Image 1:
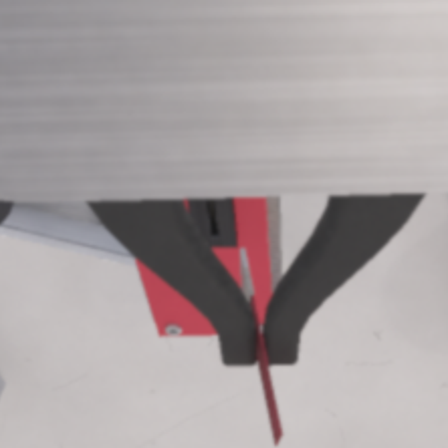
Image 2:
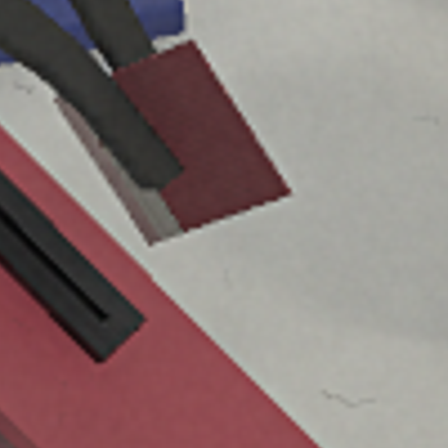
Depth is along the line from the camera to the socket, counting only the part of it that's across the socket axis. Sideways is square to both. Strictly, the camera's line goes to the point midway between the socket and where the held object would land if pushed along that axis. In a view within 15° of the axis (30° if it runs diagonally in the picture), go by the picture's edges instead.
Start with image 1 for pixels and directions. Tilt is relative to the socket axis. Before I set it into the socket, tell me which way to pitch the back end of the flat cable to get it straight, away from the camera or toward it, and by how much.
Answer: Toward the camera by 19°
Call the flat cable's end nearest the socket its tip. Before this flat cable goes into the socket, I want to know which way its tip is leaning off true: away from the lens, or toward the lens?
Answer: Toward the lens
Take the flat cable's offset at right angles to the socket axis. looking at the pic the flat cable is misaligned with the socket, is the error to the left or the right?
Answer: to the right
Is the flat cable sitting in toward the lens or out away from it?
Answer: in
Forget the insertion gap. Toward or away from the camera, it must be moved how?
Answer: Away from the camera
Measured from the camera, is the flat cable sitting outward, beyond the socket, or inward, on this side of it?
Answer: Inward
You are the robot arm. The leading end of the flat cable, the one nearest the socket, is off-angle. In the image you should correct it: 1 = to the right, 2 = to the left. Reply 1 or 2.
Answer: 1
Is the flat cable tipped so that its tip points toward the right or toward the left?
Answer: Its tip points toward the left.
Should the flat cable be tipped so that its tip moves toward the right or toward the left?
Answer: Its tip should move toward the right.
